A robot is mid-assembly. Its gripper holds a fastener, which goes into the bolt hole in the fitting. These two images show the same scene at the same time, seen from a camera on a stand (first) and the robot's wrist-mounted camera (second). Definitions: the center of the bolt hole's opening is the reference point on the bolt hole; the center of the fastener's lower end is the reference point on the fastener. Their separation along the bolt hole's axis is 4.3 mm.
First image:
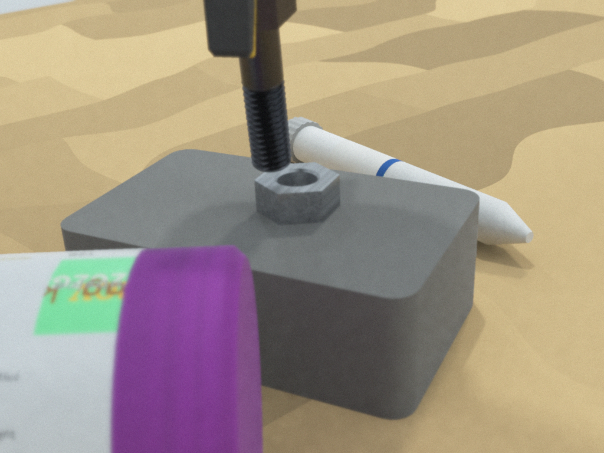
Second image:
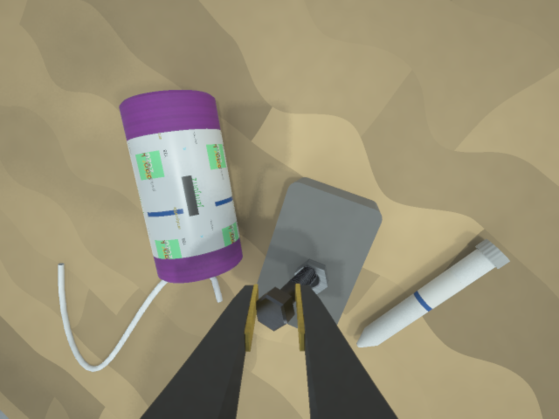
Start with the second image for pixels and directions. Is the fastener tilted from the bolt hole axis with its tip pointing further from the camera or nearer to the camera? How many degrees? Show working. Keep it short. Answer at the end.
Tip at x=309, y=273
30 mm back along its center line: x=287, y=296
If it were straight, that would be at x=300, y=298
The difference has a component of 3.6 px further from the camera
At about 1.79 px/mm, that's 3.6 / 1.79 = 2.0 mm
Its tail end leans asin(2.0 / 30) = 4° that way, so its tip points nearer to the camera
Answer: 4° nearer
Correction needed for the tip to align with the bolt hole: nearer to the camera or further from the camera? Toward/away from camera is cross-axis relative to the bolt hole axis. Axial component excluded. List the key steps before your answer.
The second image: tip at x=309, y=273, bolt hole at x=310, y=280
The first image: tip at x=271, y=161, bolt hole at x=297, y=177
Let g be the gap along the axis, d the offset away from the second image's camera, and s the offset to the right in the second image
s ≈ -2.1 mm
In the second image it looks -3.2 mm out along the axis: 0.44 g + 0.9 d + 0.01 s = -3.2
In the first image it looks 4.1 mm out along the axis: 0.92 g - 0.16 d + 0.36 s = 4.1
Solving: g = 4.3 mm, d = -5.6 mm
Answer: further
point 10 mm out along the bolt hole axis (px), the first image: x=295, y=139
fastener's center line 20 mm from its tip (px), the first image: x=264, y=91
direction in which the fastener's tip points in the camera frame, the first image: [0.07, 0.76, 0.64]
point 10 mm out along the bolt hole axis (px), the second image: x=308, y=287
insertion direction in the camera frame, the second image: [0.24, -0.20, 0.95]
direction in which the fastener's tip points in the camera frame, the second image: [0.46, -0.19, 0.87]
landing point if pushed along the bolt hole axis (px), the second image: x=310, y=270
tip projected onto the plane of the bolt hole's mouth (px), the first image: x=272, y=177
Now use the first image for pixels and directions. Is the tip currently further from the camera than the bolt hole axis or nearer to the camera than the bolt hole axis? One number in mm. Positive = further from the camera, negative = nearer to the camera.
0.6
